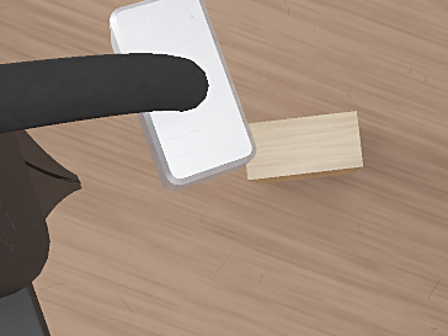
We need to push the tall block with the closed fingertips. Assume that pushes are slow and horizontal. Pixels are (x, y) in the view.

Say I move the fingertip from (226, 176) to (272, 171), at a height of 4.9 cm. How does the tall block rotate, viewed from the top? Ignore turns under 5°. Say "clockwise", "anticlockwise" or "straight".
anticlockwise
